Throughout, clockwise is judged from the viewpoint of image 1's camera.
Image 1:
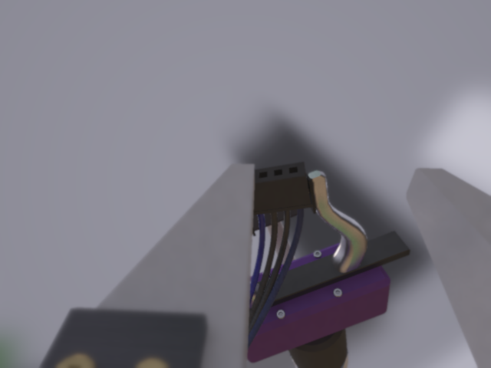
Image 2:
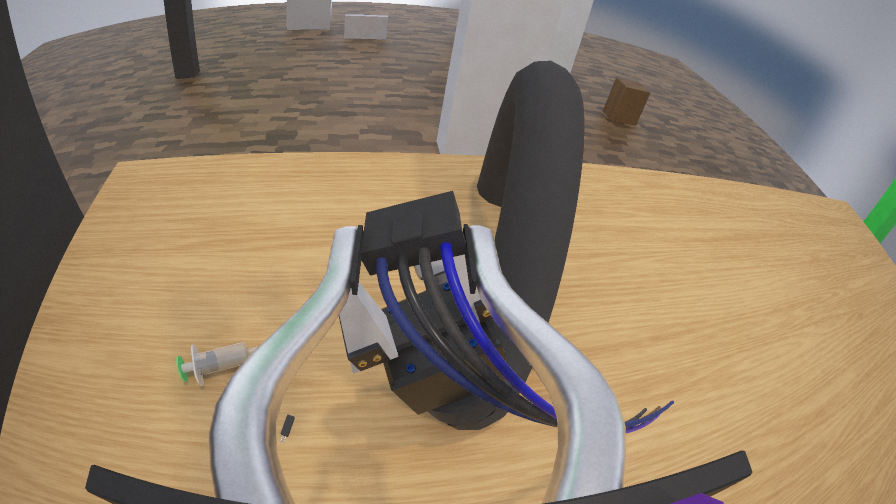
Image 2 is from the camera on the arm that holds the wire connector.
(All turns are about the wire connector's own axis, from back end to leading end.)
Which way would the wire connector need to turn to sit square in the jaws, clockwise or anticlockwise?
Anticlockwise
